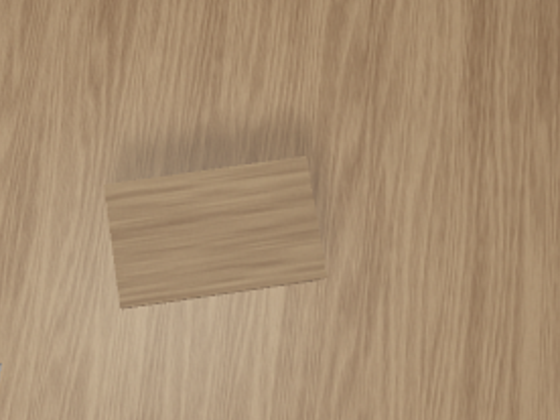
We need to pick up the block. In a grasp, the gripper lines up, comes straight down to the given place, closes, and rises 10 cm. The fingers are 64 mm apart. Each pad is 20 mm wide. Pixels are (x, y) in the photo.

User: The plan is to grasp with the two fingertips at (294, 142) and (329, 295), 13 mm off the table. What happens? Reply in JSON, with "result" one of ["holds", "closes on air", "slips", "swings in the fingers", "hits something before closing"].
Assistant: {"result": "holds"}
